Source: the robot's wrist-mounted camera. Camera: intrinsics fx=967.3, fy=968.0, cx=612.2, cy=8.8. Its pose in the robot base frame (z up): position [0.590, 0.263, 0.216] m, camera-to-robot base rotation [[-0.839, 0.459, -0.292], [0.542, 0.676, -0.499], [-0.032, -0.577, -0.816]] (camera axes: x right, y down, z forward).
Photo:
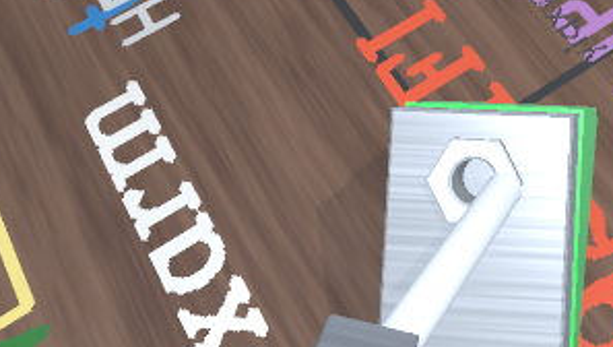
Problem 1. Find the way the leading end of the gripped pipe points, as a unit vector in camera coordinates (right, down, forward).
[0.23, -0.31, 0.92]
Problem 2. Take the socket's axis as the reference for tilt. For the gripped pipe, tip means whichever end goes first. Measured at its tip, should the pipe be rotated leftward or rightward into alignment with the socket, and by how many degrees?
Leftward, 10°
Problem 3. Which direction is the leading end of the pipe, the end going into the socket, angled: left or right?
right
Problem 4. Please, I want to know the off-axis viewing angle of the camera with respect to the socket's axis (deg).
13 deg
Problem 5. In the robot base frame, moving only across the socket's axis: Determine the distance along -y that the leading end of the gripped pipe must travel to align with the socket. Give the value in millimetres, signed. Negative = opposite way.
+4.8
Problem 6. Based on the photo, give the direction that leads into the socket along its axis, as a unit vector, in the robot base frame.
[-0.30, -0.41, -0.86]
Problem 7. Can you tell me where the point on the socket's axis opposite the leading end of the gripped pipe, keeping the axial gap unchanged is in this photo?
(458, 188)
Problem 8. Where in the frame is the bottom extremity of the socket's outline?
(472, 204)
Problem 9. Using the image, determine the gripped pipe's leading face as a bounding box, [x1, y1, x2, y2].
[486, 172, 521, 205]
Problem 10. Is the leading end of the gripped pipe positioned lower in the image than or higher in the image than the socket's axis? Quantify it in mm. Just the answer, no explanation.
Lower, 0.1 mm
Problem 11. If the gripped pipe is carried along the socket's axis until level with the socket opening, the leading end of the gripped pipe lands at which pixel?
(515, 182)
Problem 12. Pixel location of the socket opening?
(473, 181)
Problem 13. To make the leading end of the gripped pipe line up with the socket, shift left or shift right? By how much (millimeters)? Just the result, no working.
Left, 8.4 mm
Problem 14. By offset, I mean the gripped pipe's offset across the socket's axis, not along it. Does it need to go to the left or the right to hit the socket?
left
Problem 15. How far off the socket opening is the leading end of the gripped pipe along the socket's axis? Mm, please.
Can't tell exactly when looking along the axis: about 10 to 30 mm. A side view would help.
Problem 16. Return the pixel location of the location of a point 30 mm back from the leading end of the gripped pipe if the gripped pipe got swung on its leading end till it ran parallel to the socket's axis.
(470, 208)
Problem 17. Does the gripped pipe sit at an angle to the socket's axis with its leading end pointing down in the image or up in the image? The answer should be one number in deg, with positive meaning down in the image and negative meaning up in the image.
-23
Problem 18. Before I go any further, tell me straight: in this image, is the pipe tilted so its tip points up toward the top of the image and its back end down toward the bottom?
Yes
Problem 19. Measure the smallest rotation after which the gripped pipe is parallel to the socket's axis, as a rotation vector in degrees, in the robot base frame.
[14, -21, 5]
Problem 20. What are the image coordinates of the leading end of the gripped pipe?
(504, 189)
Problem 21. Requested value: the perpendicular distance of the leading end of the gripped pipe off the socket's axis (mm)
8.4 mm
